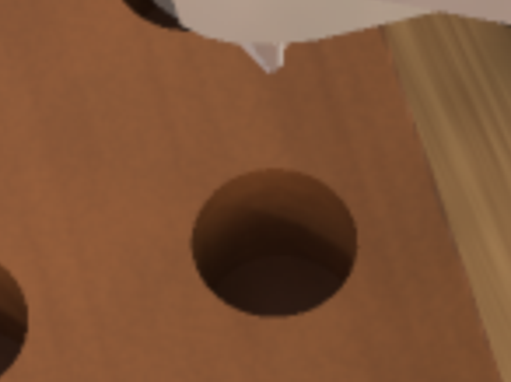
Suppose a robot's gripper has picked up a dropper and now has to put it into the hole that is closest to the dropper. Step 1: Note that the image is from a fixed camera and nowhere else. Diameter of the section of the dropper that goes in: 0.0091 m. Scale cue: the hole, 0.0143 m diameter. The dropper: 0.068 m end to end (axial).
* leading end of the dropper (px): (271, 61)
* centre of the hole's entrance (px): (274, 242)
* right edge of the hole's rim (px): (357, 236)
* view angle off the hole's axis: 24.9 degrees
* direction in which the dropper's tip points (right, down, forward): [0.32, 0.46, 0.83]
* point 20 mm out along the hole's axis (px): (265, 139)
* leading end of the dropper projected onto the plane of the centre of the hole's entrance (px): (283, 220)
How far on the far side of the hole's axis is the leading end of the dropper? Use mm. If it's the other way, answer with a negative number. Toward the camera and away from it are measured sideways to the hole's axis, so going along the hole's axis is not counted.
2.0
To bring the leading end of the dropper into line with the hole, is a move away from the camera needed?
no
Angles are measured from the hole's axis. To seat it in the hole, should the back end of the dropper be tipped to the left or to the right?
right
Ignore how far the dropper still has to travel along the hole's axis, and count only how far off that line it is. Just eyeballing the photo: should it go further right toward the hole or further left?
It should go further left.
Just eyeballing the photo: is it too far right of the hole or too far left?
It's too far right.
